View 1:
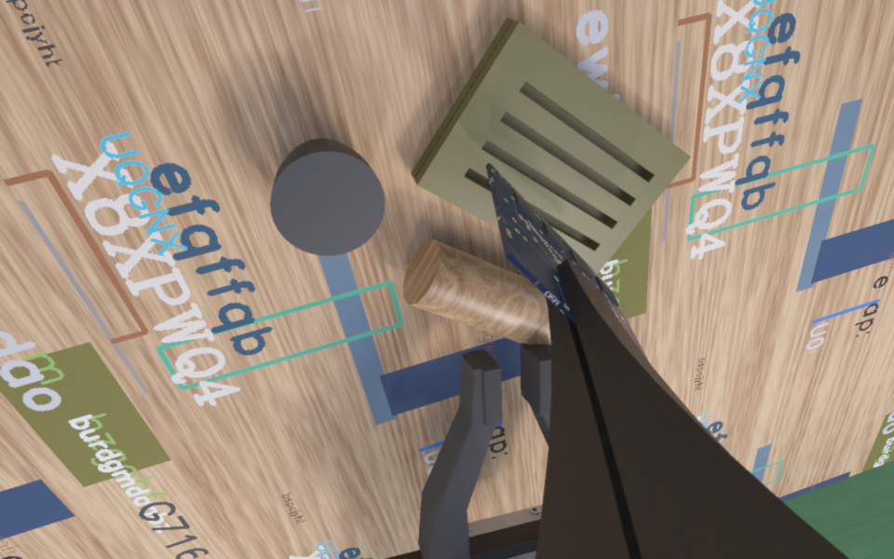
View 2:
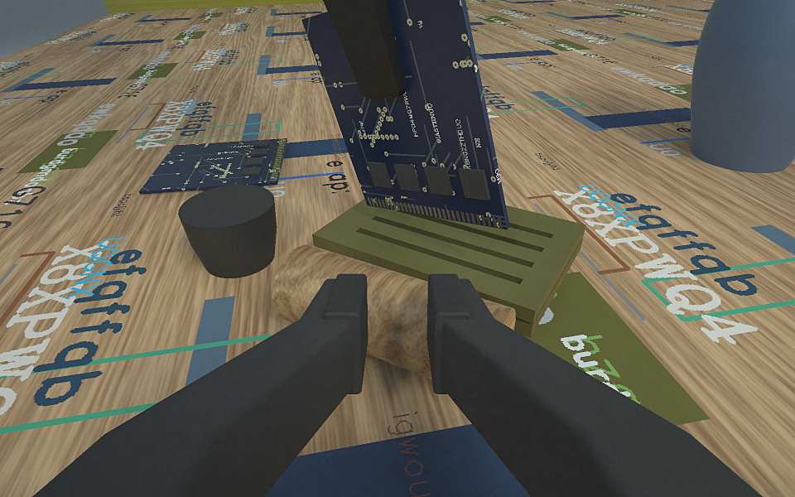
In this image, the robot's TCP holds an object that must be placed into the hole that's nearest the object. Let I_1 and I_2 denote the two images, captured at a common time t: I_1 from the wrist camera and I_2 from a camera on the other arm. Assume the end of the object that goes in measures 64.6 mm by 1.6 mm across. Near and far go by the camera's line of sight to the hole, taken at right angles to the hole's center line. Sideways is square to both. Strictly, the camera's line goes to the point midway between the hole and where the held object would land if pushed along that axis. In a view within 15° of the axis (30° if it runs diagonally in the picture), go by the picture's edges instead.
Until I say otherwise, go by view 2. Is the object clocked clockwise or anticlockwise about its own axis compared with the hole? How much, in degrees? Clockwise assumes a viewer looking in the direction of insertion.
12.0 degrees clockwise
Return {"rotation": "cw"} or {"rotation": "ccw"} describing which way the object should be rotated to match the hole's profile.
{"rotation": "ccw"}
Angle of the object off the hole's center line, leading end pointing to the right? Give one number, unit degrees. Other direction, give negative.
15.2
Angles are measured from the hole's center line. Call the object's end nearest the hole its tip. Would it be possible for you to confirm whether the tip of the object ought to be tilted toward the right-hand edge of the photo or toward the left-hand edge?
It ought to be tilted toward the left-hand edge.
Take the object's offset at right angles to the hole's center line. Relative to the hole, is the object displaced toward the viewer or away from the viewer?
Away from the viewer
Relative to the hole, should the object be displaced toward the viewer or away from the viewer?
Toward the viewer
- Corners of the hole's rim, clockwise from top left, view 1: [469, 168], [600, 244], [594, 251], [464, 176]
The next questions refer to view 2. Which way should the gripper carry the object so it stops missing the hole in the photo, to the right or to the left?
It should carry it to the right.
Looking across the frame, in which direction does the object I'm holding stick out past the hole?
To the left.
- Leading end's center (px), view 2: [428, 215]
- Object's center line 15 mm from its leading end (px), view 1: [558, 247]
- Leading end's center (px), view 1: [550, 228]
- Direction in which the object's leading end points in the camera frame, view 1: [0.00, -0.47, 0.88]
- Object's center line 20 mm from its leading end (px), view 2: [413, 161]
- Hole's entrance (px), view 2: [432, 252]
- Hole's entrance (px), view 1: [537, 212]
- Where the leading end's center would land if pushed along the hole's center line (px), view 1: [534, 211]
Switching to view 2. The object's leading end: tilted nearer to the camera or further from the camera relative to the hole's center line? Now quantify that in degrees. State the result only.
2.4 degrees nearer
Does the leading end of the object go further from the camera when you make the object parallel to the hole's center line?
Yes
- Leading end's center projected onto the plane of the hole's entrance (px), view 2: [428, 251]
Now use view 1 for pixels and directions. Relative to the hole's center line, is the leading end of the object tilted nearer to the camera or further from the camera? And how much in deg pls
12.9 degrees further
